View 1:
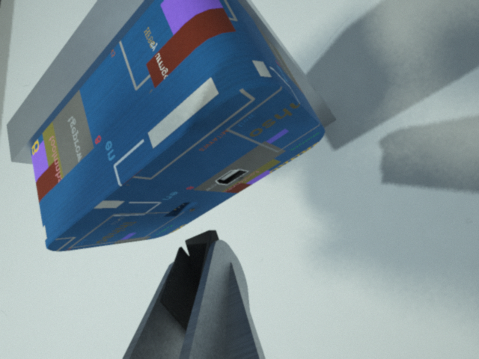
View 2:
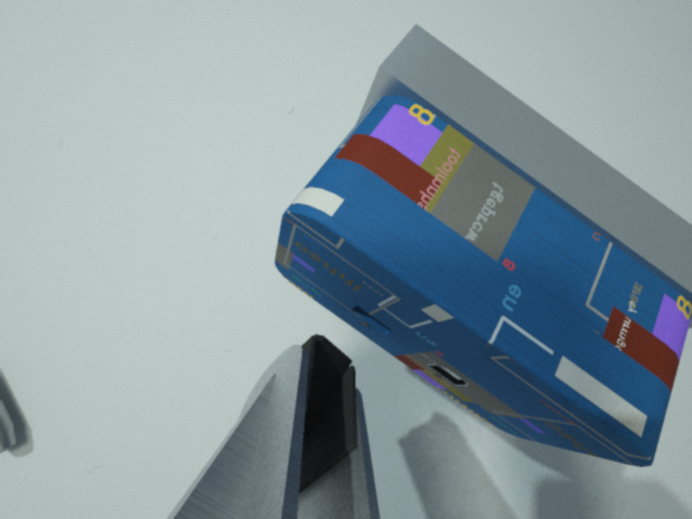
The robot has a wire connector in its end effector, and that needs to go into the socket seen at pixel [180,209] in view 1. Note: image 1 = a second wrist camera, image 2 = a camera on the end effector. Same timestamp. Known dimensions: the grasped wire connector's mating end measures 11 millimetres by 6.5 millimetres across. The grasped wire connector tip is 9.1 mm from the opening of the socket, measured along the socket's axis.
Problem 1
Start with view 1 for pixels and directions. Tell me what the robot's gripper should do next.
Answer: Swing the wire connector's rear end 2° to the right and 2° toward the viewer, pivoting on its tip. Turn it 14° anticlockwise, as seen from its rear end. Move the wire connector 4 mm to the left and 10 mm toward the viewer. Then push it straight in.

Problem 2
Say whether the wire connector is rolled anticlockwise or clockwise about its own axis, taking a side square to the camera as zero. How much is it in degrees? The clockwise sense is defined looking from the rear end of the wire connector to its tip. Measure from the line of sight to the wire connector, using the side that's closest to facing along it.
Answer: 24° anticlockwise
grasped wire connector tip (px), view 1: (200, 234)
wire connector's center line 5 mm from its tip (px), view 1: (204, 247)
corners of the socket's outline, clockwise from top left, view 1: (162, 217), (184, 202), (198, 202), (176, 216)
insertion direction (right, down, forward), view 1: [-0.39, -0.86, 0.32]
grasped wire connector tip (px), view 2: (334, 347)
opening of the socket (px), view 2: (372, 320)
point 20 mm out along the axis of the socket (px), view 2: (327, 392)
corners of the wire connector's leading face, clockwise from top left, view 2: (314, 333), (323, 334), (353, 361), (343, 358)
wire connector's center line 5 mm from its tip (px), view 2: (322, 362)
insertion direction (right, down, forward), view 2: [0.54, -0.76, 0.36]
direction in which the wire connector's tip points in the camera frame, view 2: [0.58, -0.73, 0.36]
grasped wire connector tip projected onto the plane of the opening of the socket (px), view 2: (352, 318)
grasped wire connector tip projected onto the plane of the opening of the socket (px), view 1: (192, 212)

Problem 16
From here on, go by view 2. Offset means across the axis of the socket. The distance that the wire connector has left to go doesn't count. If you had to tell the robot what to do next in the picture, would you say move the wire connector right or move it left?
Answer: I'd say move it right.

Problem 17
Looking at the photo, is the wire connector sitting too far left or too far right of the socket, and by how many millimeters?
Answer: Too far left, 5 mm
